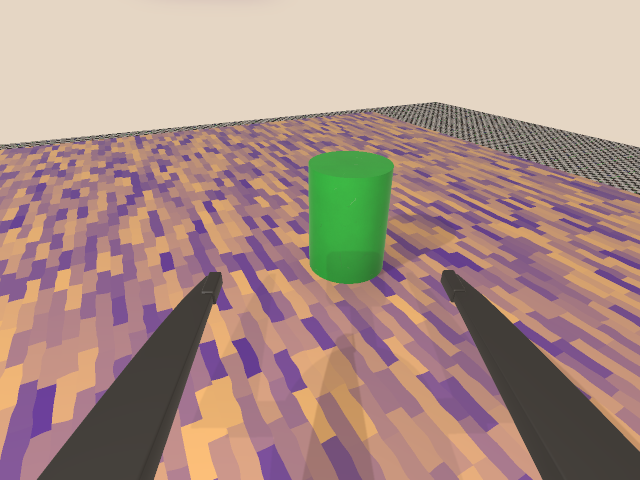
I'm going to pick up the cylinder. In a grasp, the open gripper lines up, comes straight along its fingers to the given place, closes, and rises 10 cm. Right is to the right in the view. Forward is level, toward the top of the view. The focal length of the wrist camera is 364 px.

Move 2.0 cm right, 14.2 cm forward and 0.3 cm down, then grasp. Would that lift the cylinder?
Yes

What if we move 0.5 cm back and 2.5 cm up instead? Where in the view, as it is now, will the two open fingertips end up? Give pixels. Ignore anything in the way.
(212, 238) and (454, 237)

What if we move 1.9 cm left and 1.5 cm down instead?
(188, 300) and (398, 298)
